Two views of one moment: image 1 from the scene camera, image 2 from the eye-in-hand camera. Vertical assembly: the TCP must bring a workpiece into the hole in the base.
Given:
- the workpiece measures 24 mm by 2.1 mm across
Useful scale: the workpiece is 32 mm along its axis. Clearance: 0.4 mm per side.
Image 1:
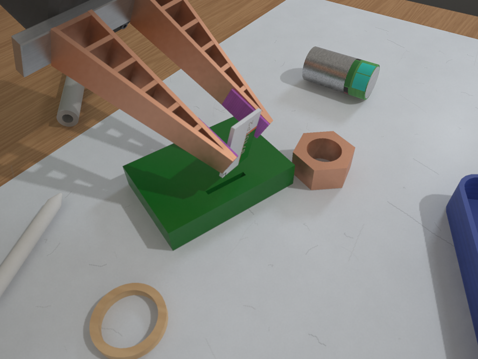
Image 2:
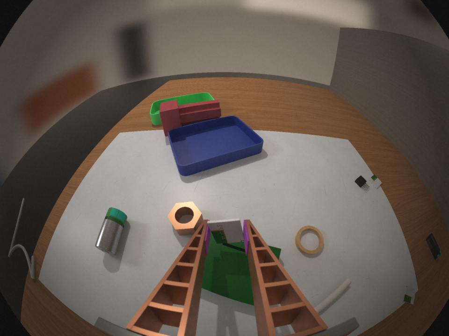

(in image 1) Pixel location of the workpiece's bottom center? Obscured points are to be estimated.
[233, 166]
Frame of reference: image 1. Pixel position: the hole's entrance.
[226, 183]
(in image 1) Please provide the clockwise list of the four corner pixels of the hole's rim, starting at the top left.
[205, 191], [243, 171], [246, 174], [208, 194]
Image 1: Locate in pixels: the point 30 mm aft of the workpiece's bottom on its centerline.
[246, 121]
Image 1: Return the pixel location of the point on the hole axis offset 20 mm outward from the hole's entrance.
[224, 156]
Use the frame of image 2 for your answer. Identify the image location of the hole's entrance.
[235, 247]
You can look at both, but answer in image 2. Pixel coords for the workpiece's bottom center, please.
[230, 241]
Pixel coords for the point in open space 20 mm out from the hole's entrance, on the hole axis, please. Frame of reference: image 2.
[236, 240]
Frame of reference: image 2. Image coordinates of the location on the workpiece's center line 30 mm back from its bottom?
[223, 222]
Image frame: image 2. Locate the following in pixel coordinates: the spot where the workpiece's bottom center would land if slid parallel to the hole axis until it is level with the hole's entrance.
[230, 245]
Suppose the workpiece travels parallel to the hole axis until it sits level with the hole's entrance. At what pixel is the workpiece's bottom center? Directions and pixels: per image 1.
[234, 179]
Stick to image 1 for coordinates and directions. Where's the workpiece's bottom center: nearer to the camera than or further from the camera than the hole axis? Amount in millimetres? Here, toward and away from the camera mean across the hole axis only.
further, 2 mm
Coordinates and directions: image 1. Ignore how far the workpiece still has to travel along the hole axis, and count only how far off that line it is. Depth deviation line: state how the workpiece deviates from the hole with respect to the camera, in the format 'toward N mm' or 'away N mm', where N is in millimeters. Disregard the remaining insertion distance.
away 2 mm
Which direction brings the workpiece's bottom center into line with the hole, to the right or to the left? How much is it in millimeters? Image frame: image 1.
left, 5 mm
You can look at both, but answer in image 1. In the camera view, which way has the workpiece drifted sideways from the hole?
To the right
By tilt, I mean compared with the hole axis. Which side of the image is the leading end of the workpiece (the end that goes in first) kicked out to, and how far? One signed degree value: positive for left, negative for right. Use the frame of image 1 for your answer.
14°
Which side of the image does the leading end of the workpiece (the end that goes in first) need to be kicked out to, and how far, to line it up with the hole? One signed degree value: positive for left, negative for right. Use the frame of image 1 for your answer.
-14°
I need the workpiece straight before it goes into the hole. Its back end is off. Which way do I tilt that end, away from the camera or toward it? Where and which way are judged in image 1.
Toward the camera.
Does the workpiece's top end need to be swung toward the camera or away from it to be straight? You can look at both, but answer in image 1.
The top end needs to be swung toward the camera.
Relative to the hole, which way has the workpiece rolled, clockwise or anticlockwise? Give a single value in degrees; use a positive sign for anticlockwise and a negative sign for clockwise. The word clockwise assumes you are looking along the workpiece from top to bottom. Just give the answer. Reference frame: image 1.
+21
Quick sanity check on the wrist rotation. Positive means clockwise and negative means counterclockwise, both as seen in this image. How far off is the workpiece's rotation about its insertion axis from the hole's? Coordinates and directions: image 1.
-21°
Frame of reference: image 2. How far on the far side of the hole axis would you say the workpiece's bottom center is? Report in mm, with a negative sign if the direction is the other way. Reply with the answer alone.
+2
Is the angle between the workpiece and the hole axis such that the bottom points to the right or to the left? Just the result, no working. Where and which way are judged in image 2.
right
